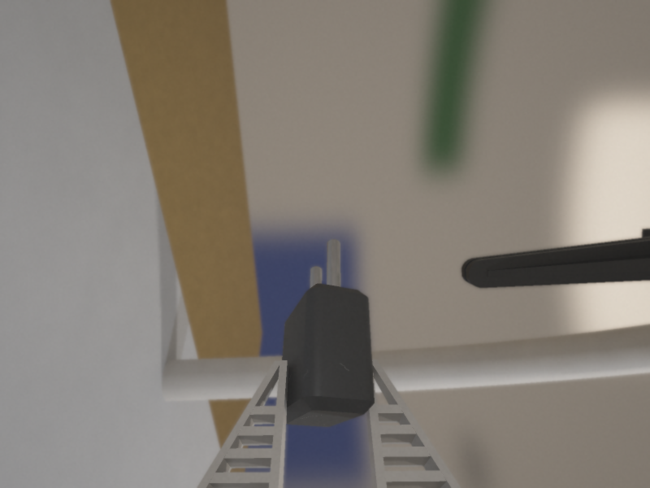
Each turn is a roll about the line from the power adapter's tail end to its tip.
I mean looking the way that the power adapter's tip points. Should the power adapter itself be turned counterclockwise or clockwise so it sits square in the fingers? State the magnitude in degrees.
Counterclockwise, 19°
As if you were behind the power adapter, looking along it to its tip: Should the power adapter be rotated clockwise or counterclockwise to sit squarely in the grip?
Counterclockwise
